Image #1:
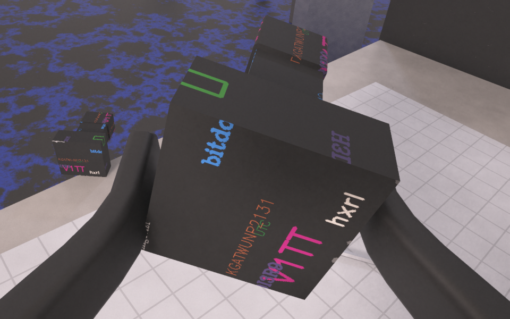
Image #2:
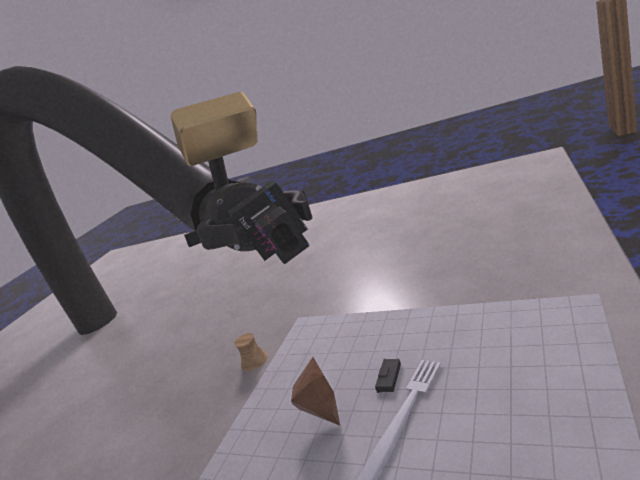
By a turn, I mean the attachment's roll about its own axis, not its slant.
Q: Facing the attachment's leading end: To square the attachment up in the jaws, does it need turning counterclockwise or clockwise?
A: Clockwise

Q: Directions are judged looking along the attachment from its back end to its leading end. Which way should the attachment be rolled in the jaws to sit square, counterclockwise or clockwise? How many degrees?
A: Counterclockwise, 17.4°

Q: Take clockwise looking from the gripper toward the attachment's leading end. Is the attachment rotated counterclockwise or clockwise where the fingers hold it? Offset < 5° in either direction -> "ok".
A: Clockwise

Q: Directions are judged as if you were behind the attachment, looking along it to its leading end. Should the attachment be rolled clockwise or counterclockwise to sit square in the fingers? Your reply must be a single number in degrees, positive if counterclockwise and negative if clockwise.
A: +17.4
